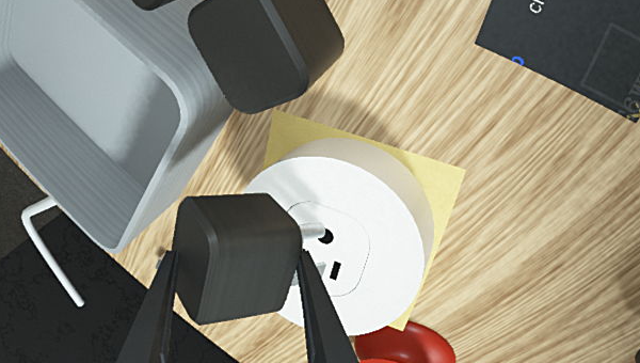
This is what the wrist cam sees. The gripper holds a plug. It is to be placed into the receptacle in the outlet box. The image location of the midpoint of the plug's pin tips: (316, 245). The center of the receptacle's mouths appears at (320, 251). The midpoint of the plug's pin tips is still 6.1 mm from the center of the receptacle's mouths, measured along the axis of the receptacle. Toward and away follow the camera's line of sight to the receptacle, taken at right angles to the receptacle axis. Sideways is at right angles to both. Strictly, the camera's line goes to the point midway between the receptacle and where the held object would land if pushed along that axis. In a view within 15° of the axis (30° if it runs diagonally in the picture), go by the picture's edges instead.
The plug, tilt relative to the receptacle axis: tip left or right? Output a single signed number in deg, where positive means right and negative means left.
34
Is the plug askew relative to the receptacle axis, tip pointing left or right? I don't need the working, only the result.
Right
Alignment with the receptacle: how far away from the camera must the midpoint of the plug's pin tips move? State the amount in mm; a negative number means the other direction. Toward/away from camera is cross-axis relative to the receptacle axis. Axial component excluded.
5
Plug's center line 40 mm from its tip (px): (194, 261)
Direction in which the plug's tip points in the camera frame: [0.88, 0.04, 0.46]
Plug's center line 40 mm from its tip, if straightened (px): (254, 319)
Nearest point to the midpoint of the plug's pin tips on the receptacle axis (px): (313, 260)
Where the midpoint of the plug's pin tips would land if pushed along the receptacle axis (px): (323, 236)
